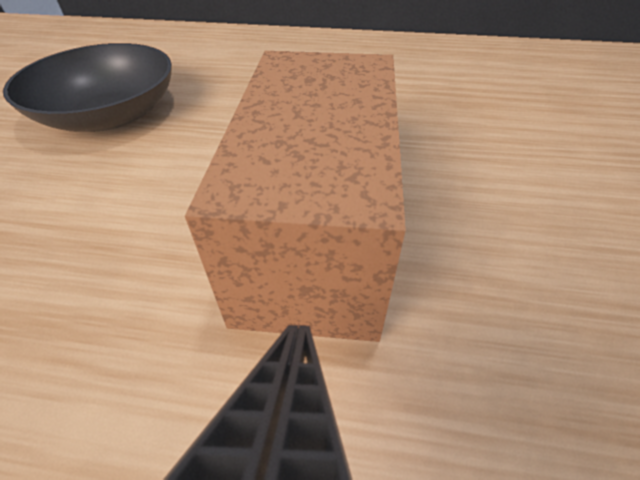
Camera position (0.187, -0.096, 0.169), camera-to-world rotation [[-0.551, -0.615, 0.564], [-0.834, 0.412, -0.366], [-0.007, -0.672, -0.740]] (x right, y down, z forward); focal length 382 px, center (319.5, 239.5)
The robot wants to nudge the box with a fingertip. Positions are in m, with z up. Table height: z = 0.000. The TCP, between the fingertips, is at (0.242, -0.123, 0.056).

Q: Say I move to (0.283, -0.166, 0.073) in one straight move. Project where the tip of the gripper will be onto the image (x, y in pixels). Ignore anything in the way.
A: (336, 180)

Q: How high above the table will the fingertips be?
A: 0.073 m

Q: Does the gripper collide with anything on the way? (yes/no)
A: yes

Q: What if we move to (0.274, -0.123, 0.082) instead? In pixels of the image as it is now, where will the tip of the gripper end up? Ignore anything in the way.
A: (243, 222)

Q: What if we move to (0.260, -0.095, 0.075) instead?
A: (182, 305)

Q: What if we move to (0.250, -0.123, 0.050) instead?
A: (287, 325)

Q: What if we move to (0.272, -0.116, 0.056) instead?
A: (239, 283)

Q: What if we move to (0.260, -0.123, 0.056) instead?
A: (271, 296)

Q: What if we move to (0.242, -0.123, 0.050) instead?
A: (299, 343)

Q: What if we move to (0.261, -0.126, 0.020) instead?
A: (285, 339)
